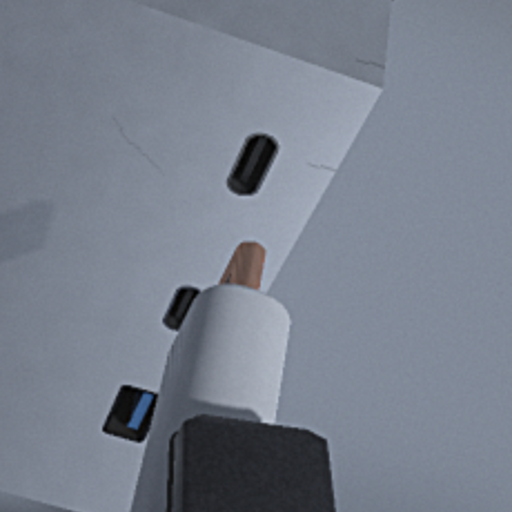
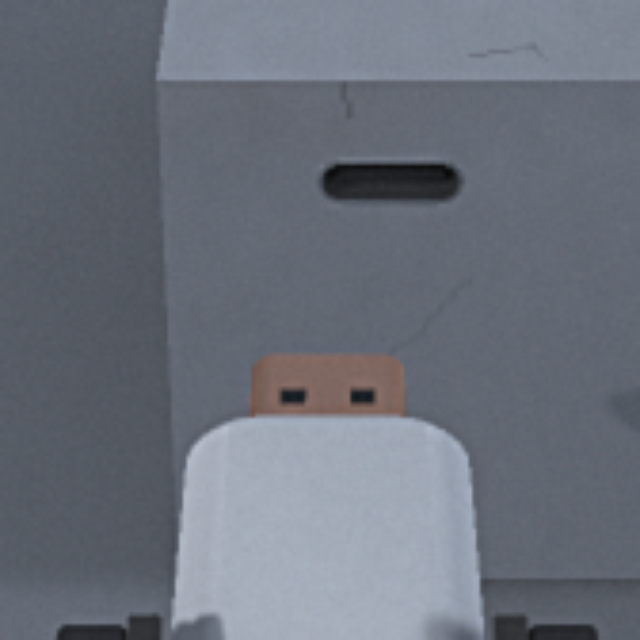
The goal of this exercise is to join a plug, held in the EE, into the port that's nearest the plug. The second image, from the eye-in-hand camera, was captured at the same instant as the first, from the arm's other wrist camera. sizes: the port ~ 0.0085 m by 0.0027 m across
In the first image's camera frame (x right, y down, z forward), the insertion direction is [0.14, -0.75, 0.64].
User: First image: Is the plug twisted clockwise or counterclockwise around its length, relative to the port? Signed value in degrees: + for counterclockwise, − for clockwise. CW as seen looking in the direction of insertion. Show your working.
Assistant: Across its tip, its midline runs from (227, 264) to (254, 273)
Matched to the port, that would run from (227, 264) to (254, 273)
So it's rolled about 0°
Answer: 0
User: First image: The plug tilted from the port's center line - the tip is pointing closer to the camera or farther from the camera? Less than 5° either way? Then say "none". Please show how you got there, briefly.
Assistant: If it were straight, the plug would be seen about 51° from end-on
It's seen about 51° from end-on
Its rear end leans 51 - 51 = 0°
Answer: none
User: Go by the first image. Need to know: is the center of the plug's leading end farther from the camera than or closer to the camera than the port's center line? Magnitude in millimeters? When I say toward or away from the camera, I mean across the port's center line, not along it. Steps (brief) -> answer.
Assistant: The first image: tip at (241, 268), port at (252, 165)
The second image: tip at (327, 368), port at (390, 181)
Let g be the gap along the axis, d the offset away from the first image's camera, and s the offset to the right in the first image
s ≈ 0.8 mm
In the first image it looks 8.8 mm out along the axis: 0.72 g + 0.7 d = 8.8
In the second image it looks -3.9 mm across the axis (right is positive): 0.99 d - 0.13 s = -3.9
Solving: g = 16.0 mm, d = -3.8 mm
Answer: 3.8 mm closer
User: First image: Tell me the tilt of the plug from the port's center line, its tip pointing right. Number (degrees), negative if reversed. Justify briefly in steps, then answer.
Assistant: Tip at (241, 268)
10 mm back along its center line: (221, 365)
If it were straight, that would be at (222, 365)
The difference has a component of 1.0 px left
At about 12.63 px/mm, that's 1.0 / 12.63 = 0.1 mm
Its rear end leans asin(0.1 / 10) = 1° that way, so its tip points right
Answer: 1
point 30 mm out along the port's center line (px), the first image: (199, 431)
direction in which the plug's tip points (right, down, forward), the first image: [0.15, -0.75, 0.65]
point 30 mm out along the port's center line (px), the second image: (409, 585)
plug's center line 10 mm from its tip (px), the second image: (327, 517)
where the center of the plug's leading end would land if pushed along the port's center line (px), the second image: (327, 180)
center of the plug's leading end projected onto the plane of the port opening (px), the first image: (265, 139)
